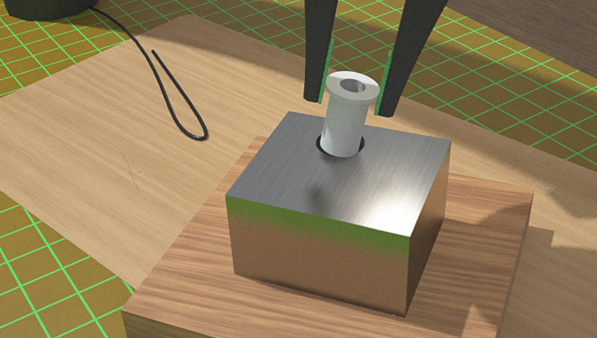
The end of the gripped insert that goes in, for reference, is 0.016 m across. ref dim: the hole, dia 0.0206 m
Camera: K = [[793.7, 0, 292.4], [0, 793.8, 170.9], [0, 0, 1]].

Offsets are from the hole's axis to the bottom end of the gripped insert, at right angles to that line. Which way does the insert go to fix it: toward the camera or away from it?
Away from the camera, 4.7 mm.
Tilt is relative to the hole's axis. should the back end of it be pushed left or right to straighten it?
left
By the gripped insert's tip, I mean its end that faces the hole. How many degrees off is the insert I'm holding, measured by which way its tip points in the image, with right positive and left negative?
-11°
